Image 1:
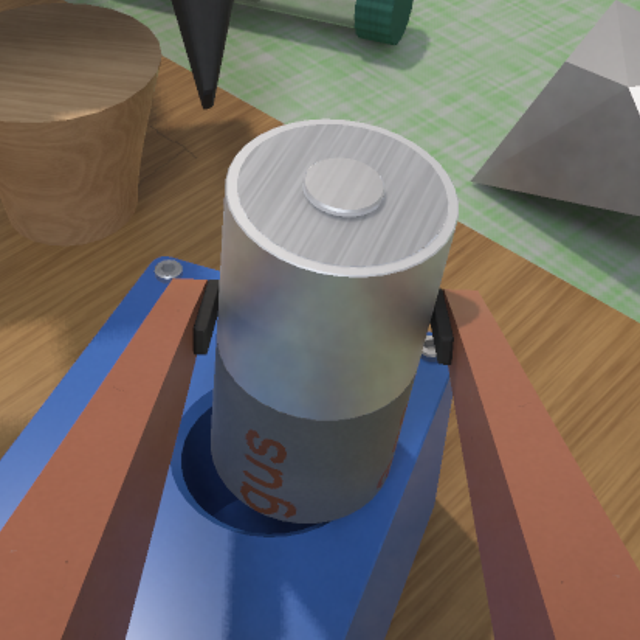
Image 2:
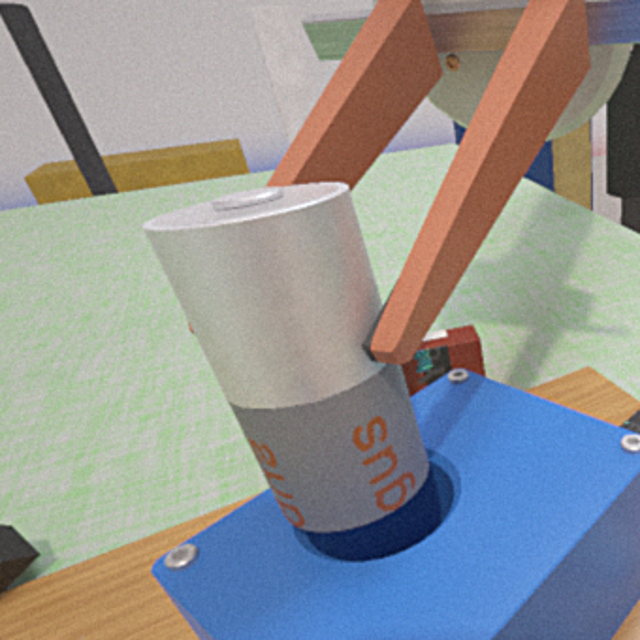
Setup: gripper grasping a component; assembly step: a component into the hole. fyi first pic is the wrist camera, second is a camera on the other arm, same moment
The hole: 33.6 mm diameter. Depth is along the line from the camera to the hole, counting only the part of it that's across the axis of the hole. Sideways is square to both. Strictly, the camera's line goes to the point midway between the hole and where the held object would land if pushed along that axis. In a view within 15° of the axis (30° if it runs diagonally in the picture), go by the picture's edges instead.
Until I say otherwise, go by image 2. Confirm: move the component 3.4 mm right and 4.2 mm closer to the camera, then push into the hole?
Not yet. Swing the component's top 5 degrees closer to the camera, pivoting on its tip. Then make that move, and slide it straight in.
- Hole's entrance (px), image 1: [272, 449]
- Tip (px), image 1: [301, 444]
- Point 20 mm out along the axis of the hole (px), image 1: [271, 376]
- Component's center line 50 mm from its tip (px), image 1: [334, 246]
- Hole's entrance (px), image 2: [378, 496]
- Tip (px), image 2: [357, 481]
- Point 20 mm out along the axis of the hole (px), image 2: [356, 426]
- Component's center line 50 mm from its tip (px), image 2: [274, 265]
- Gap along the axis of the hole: 2.8 mm
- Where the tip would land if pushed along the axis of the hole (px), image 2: [360, 490]
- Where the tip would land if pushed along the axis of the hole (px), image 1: [301, 454]
